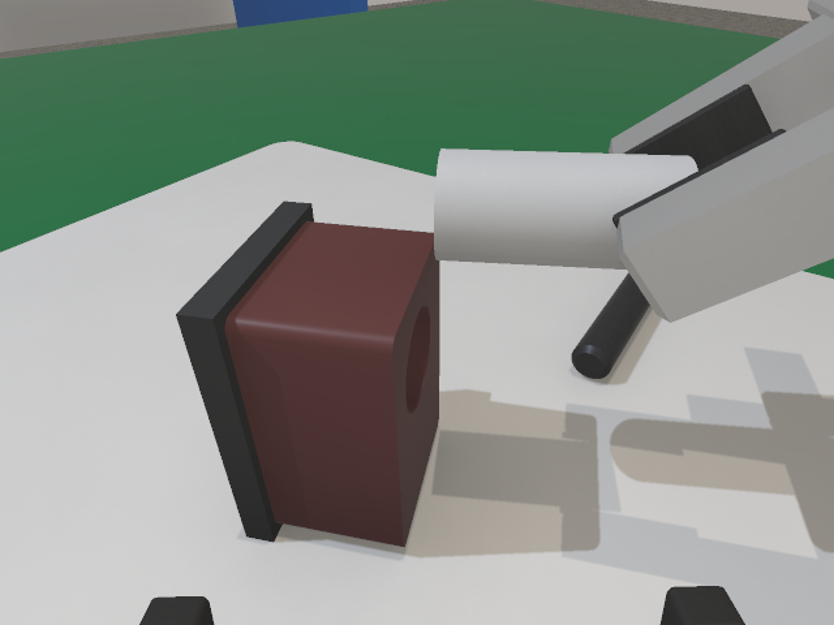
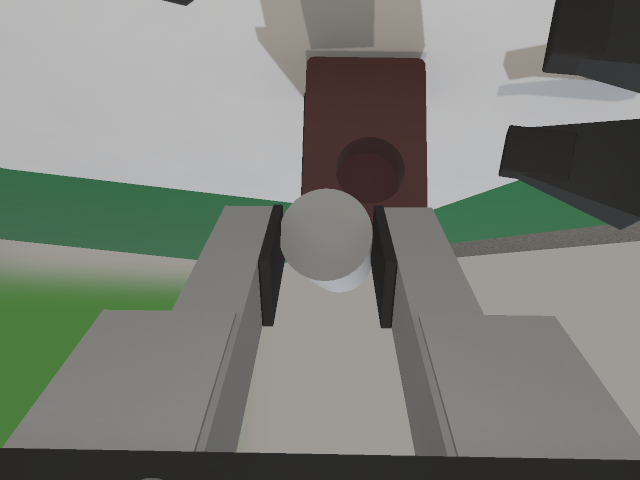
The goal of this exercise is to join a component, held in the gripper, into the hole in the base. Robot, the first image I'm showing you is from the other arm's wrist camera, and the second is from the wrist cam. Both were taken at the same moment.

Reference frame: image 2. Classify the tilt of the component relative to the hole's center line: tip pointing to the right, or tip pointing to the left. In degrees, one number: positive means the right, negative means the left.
+5
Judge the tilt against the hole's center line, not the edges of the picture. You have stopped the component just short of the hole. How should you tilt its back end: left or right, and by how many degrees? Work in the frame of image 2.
Right, 5°
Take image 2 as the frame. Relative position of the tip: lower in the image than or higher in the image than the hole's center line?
Lower
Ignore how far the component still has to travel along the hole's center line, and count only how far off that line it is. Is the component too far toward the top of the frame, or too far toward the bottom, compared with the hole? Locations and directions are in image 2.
Too far toward the bottom
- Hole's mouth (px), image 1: (418, 359)
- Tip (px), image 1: (439, 205)
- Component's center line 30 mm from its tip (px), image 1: (586, 211)
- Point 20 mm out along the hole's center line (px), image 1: (507, 370)
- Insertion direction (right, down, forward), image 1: [-0.98, -0.11, 0.19]
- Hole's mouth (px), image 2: (370, 169)
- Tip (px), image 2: (338, 259)
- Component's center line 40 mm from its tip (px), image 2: (328, 239)
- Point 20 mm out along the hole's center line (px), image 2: (376, 149)
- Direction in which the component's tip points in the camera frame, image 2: [0.11, 0.17, 0.98]
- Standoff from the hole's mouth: 2.6 mm
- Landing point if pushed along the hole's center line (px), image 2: (338, 260)
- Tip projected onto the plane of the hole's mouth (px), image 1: (427, 204)
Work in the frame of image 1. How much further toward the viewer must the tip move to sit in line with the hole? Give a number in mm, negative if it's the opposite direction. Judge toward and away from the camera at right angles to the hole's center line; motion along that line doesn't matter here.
-9.4
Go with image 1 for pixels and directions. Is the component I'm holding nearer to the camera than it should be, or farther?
It's nearer than it should be.
